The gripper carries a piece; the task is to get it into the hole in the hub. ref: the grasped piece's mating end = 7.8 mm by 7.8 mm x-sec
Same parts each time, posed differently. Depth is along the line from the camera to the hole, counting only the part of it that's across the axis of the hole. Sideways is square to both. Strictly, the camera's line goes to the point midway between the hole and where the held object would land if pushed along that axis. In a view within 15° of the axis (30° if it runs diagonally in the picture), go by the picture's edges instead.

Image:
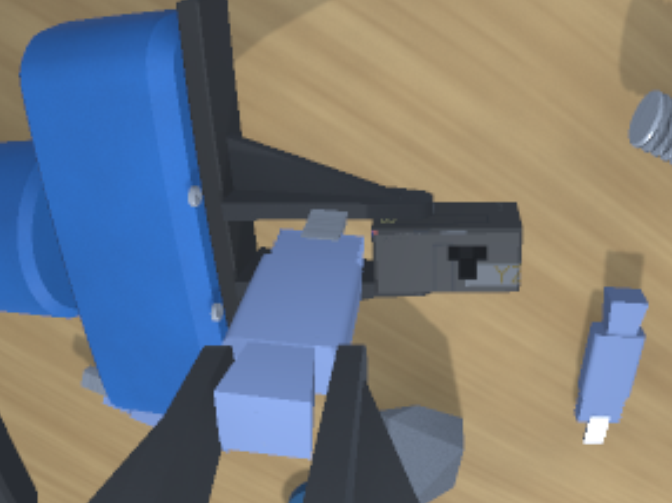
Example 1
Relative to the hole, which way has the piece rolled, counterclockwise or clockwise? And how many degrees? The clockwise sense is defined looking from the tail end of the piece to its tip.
7 degrees clockwise
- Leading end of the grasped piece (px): (329, 225)
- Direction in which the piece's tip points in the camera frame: [0.01, -0.55, 0.83]

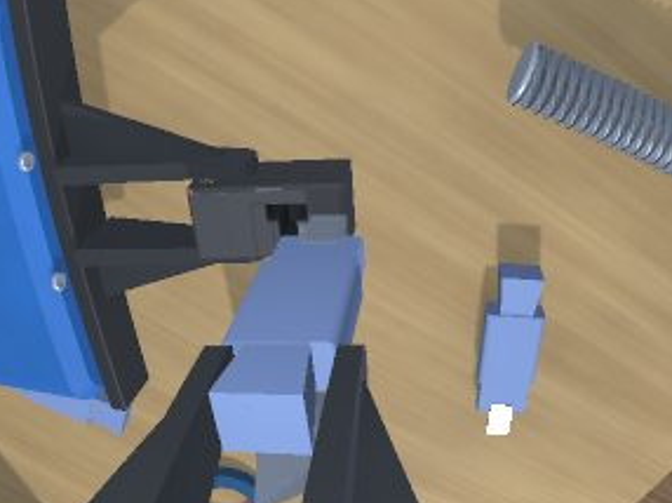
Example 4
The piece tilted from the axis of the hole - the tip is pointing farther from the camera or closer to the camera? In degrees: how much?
0 degrees
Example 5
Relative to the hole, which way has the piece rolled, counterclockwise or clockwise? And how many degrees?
0 degrees
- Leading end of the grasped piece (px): (330, 230)
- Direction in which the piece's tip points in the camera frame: [0.02, -0.53, 0.85]

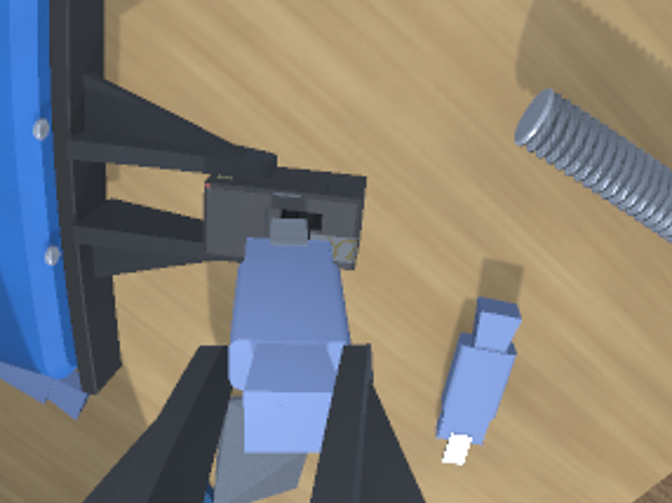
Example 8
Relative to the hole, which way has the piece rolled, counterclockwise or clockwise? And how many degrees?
0 degrees
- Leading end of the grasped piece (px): (287, 234)
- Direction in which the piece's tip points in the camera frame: [-0.20, -0.51, 0.83]

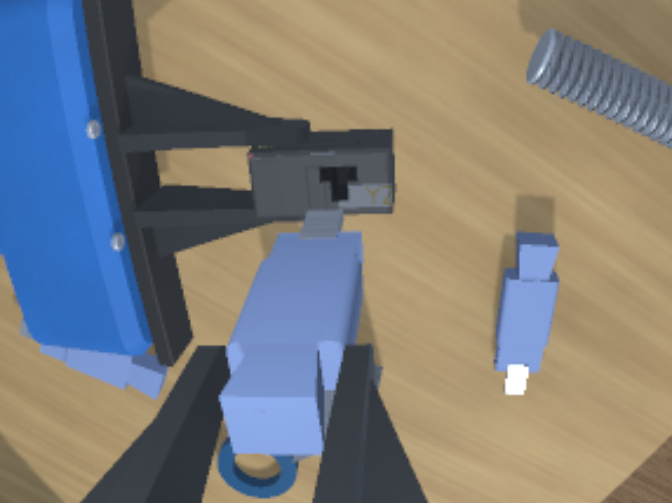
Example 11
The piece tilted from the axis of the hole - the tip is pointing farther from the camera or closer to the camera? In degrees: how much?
0 degrees
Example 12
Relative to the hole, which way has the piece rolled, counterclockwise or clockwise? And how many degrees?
0 degrees
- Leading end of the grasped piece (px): (326, 225)
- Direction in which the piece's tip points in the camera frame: [-0.02, -0.55, 0.83]

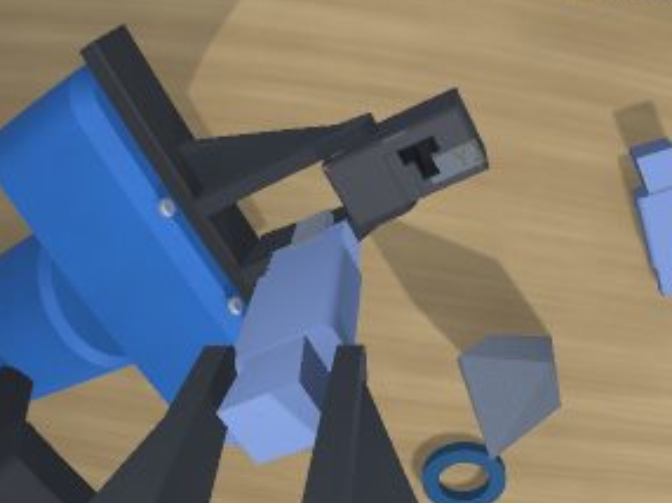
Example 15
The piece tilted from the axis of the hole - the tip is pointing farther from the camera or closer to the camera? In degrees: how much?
1 degree farther
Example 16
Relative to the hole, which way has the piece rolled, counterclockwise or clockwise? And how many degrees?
2 degrees clockwise
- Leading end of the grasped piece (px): (321, 228)
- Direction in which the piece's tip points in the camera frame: [-0.05, -0.54, 0.84]

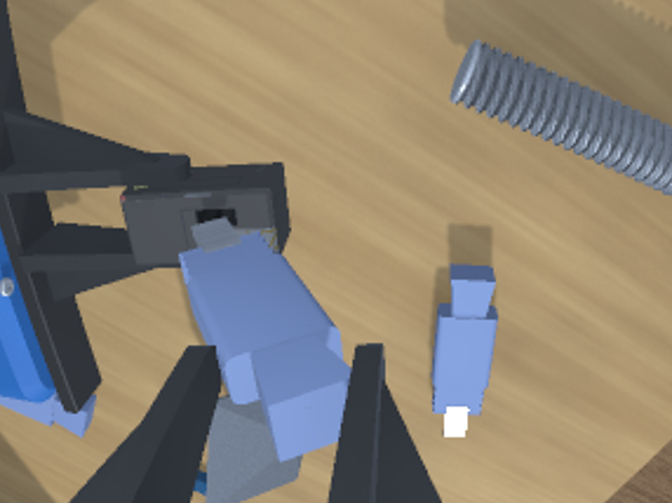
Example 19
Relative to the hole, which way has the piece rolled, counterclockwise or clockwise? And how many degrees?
0 degrees
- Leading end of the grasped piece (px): (211, 236)
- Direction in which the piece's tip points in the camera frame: [-0.50, -0.50, 0.71]

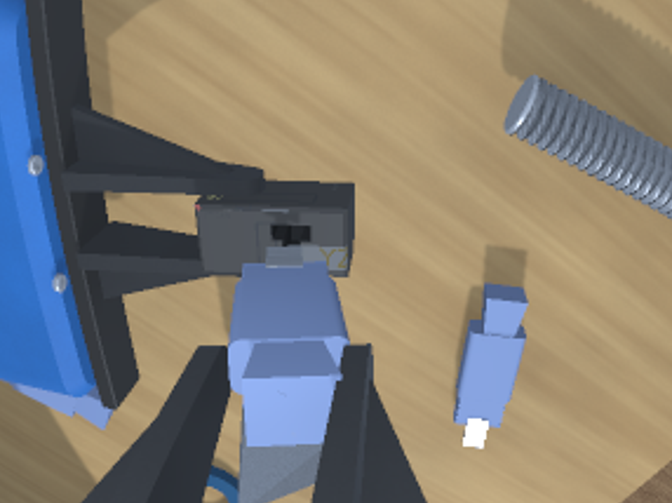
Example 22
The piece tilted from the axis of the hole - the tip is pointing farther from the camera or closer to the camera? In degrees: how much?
14 degrees farther
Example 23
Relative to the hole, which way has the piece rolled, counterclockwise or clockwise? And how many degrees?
1 degree clockwise
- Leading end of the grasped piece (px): (284, 262)
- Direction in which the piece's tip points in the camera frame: [-0.23, -0.39, 0.89]

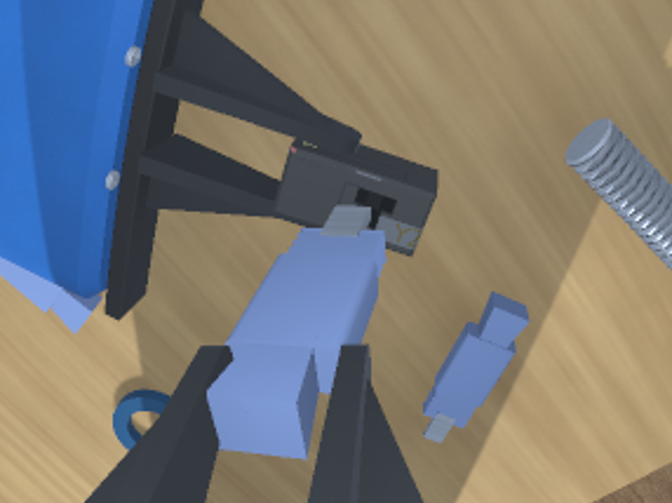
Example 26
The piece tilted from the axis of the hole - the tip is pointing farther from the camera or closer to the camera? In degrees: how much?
3 degrees closer
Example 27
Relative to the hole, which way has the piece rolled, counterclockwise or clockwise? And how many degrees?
21 degrees counterclockwise
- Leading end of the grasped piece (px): (354, 221)
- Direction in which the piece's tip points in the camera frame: [0.12, -0.56, 0.82]
